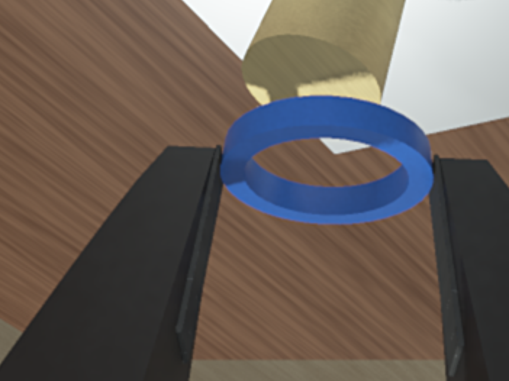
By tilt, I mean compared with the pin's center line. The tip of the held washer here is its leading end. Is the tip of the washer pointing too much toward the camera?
Yes

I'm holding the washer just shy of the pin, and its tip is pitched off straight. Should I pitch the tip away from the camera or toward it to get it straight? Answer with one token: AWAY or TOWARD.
AWAY

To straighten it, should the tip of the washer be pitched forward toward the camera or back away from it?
The tip should be pitched back away from the camera.

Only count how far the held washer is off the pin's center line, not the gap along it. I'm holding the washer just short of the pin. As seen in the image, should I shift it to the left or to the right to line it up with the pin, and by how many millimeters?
To the left, 5.5 mm

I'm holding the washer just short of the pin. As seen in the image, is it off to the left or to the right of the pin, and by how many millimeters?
To the right, 5.5 mm

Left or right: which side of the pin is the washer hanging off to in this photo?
right

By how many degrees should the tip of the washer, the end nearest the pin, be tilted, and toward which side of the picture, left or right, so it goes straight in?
13.5° to the right

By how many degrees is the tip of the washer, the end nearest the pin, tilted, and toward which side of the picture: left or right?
13.5° to the left

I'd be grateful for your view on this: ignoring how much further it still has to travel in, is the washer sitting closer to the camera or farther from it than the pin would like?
farther

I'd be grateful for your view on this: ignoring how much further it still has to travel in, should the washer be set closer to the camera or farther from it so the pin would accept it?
closer

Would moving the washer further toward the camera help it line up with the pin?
Yes
